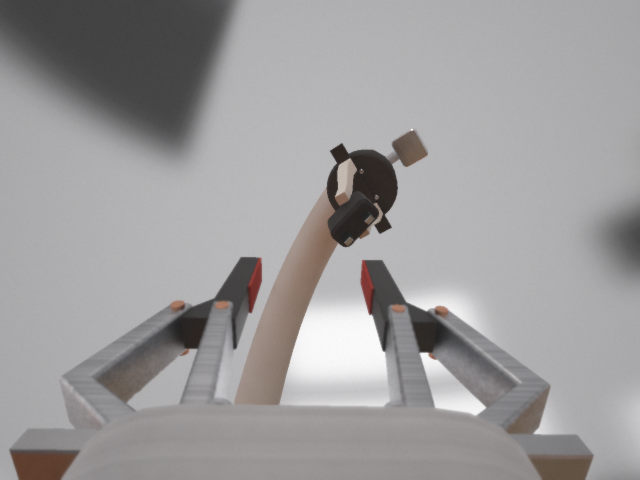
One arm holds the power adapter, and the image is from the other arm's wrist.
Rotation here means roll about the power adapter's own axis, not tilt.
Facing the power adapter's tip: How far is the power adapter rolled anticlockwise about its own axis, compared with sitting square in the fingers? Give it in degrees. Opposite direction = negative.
16
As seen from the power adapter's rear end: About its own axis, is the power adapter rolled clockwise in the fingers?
Yes
